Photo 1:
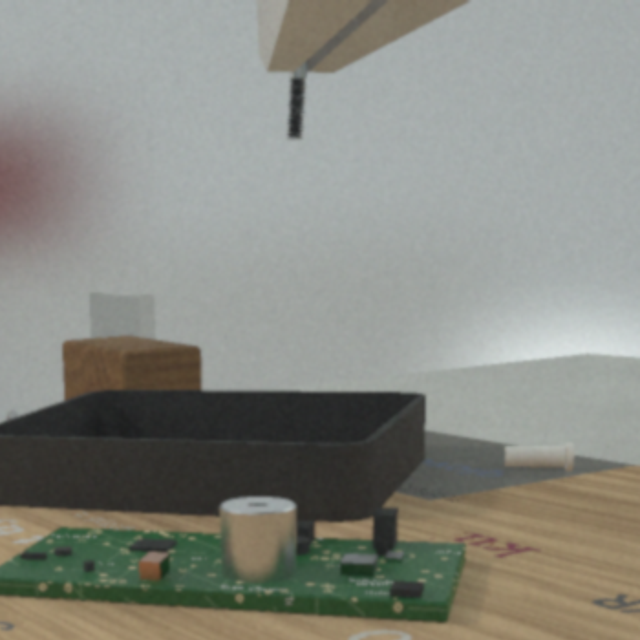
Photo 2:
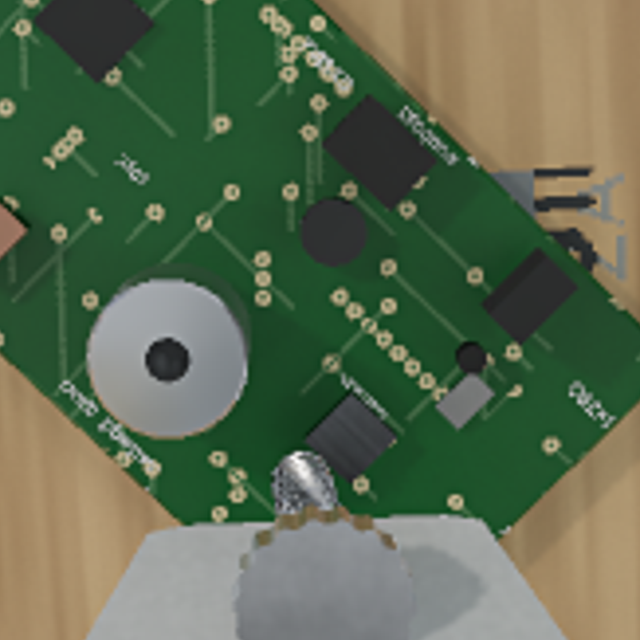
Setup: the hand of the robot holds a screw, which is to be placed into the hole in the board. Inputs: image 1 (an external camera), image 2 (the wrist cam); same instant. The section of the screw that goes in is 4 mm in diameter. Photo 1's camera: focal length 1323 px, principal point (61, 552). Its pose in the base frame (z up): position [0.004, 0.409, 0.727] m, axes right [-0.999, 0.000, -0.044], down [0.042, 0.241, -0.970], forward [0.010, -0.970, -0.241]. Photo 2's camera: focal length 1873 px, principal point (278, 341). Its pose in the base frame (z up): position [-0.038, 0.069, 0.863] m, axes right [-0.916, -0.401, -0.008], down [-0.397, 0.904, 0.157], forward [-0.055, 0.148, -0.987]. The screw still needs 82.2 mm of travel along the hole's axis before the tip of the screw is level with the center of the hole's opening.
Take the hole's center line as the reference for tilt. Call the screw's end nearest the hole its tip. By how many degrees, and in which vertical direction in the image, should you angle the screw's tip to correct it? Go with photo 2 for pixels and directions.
2° down
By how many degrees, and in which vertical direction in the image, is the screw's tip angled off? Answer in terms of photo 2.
2° up
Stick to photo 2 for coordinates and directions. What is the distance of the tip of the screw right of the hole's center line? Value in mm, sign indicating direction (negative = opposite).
14
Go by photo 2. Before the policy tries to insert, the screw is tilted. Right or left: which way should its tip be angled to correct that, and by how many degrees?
Right, 3 degrees
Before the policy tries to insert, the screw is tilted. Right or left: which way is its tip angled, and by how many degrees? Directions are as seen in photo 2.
Left, 3 degrees
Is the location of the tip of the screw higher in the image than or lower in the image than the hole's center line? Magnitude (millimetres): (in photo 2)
higher, 6 mm
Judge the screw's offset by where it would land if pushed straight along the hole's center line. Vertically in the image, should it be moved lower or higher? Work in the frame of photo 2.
Lower
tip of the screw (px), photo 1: (294, 139)
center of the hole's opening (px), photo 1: (257, 504)
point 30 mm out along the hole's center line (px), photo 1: (256, 376)
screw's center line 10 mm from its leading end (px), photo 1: (297, 93)
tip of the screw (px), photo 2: (301, 480)
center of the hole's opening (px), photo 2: (167, 360)
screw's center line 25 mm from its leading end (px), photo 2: (325, 607)
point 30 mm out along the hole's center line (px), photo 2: (145, 414)
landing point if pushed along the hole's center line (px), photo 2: (299, 305)
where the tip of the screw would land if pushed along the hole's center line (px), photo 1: (295, 493)
